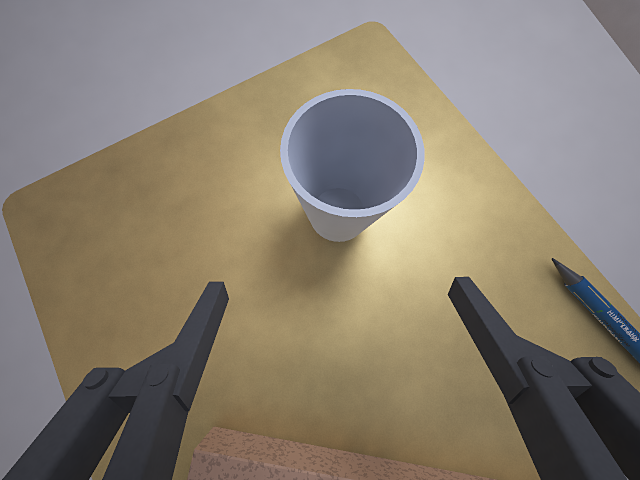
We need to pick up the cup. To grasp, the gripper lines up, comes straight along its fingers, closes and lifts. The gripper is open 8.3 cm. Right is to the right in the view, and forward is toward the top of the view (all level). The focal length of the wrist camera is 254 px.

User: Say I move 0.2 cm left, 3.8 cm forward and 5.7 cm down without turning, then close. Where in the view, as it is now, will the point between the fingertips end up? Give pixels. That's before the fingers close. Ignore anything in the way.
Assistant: [328, 231]

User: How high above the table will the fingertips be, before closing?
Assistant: 4.1 cm

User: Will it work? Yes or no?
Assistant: No
